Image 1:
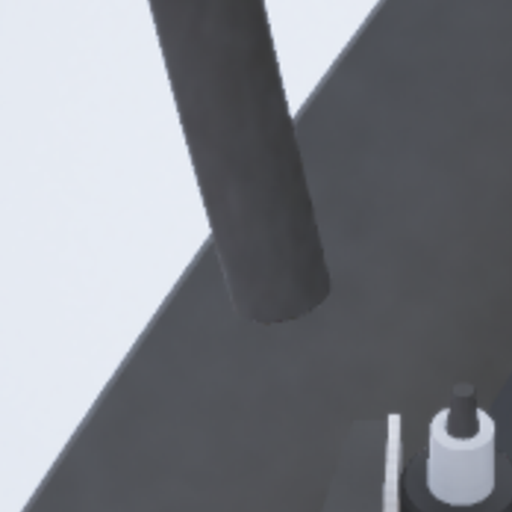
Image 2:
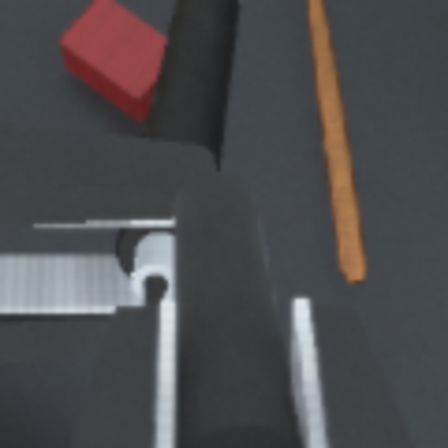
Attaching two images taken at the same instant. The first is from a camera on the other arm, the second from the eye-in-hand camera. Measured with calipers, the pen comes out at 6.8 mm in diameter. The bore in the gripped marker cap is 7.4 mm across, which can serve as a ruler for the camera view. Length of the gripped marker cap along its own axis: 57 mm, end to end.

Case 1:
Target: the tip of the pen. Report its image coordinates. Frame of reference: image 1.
x=463, y=389
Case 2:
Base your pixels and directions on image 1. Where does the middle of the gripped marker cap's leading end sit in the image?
x=282, y=296
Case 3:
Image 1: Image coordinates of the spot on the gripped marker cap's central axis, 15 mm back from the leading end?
x=245, y=156
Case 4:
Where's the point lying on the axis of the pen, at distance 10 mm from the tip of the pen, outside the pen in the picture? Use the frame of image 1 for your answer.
x=465, y=304
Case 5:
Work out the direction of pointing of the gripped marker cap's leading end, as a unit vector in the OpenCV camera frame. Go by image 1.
[0.17, 0.89, 0.42]
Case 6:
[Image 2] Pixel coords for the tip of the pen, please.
x=151, y=306
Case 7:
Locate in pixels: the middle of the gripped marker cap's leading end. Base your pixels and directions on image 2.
x=215, y=210
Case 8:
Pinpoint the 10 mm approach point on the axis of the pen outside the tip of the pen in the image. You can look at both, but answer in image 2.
x=143, y=353
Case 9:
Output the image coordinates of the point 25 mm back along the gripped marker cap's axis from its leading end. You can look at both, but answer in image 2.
x=224, y=301
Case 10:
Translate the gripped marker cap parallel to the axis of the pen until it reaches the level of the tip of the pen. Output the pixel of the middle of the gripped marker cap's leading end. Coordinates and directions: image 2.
x=218, y=189
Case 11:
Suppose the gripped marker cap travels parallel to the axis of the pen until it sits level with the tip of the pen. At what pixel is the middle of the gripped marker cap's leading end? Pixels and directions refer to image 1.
x=287, y=337
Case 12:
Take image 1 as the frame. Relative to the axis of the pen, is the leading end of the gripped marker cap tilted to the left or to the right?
right
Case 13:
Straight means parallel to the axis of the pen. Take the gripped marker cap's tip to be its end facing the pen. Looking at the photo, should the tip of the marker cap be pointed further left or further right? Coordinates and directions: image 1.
It should be pointed further left.
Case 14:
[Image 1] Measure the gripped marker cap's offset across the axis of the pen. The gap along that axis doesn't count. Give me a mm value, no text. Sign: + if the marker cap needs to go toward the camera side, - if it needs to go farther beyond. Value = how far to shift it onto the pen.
8.9
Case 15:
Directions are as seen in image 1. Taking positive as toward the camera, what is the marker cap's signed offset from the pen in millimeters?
-8.9 mm
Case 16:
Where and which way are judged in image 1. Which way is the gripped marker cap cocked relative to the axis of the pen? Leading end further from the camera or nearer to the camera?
nearer
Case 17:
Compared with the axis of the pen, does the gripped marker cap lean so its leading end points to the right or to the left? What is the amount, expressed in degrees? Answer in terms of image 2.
4° left
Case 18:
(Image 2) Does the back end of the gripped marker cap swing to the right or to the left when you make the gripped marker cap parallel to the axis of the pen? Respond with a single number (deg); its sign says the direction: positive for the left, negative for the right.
4
